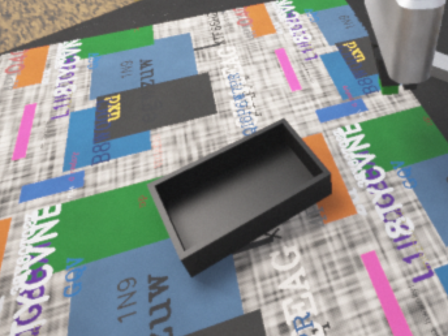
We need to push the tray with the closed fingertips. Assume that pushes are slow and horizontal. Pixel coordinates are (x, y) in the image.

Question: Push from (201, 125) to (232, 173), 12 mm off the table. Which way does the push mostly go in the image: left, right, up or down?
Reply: down

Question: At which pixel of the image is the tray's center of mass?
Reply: (243, 192)

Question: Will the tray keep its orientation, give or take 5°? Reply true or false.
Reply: true
